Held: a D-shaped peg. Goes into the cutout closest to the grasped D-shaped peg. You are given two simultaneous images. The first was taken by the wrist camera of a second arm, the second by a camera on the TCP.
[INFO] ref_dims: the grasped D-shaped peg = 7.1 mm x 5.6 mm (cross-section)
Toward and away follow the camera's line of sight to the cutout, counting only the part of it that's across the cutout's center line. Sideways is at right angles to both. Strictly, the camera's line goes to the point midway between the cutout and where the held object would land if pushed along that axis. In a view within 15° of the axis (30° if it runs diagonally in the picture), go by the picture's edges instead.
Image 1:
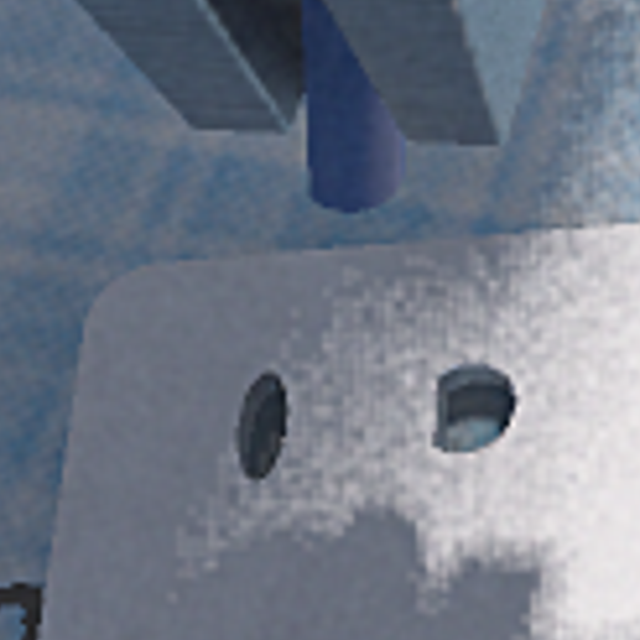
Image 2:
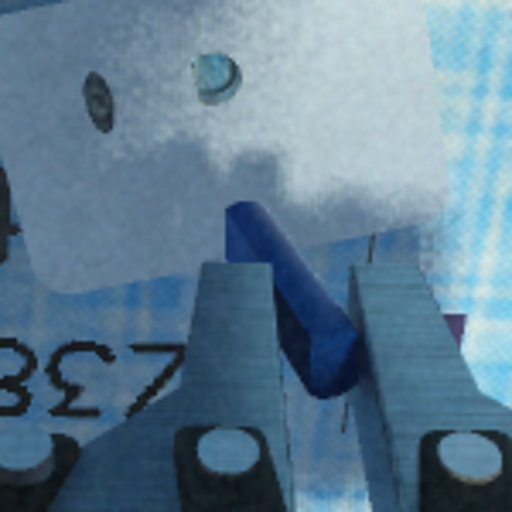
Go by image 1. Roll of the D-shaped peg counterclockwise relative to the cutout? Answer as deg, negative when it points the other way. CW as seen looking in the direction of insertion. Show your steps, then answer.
Across its leading end, its midline runs from (310, 160) to (392, 176)
Matched to the cutout, that would run from (309, 166) to (393, 169)
So it's rolled about 12° clockwise
Answer: -12
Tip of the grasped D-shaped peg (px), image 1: (351, 168)
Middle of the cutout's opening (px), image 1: (466, 407)
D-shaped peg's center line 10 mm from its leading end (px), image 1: (350, 89)
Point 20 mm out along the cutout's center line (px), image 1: (411, 291)
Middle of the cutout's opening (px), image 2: (212, 79)
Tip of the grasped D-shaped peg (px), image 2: (243, 230)
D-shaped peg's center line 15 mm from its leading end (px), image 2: (292, 304)
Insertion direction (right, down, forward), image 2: [-0.06, -0.34, 0.94]
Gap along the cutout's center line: 38.4 mm
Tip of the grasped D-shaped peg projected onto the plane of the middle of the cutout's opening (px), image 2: (211, 79)
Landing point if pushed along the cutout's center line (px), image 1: (464, 407)
